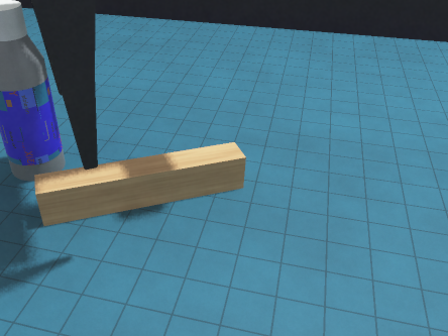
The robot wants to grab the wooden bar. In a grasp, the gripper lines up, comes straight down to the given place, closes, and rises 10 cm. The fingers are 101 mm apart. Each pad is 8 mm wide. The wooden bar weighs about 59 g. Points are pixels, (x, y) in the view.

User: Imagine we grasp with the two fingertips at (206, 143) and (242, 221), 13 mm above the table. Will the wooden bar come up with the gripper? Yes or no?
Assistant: Yes
